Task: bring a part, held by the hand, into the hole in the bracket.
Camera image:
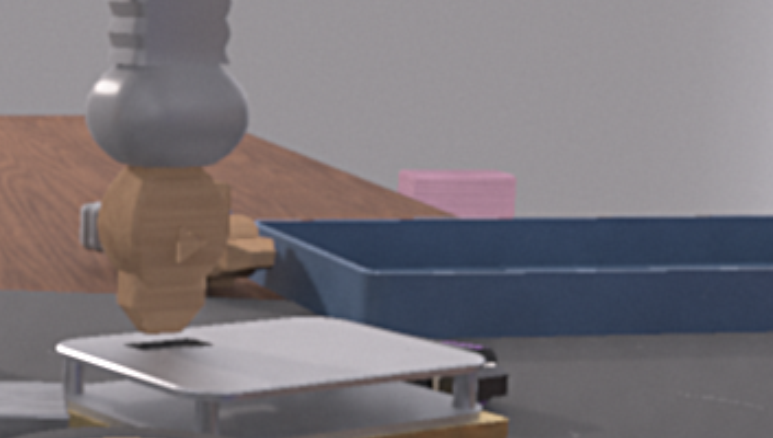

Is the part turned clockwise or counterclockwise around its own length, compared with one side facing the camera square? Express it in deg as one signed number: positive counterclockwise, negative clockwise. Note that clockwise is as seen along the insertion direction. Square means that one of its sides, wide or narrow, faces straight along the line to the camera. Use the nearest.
29

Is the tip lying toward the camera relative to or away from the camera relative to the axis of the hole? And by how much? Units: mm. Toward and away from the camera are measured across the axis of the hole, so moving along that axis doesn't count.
Hard to tell from this view: probably between 5 mm toward and 6 mm away. A closer look or another angle would help.

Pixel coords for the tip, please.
(160,332)

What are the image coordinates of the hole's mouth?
(168,344)

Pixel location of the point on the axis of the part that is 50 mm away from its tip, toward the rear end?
(166,110)

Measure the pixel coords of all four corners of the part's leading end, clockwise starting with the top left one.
(137,331), (172,329), (182,332), (147,335)

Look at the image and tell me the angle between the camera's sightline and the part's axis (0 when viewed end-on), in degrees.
79°

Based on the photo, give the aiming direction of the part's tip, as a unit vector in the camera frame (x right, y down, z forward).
[-0.01, 0.98, 0.20]

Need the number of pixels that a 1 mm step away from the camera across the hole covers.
0.8

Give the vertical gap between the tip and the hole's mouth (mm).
2 mm

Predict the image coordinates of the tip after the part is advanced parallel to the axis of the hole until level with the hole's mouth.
(159,341)
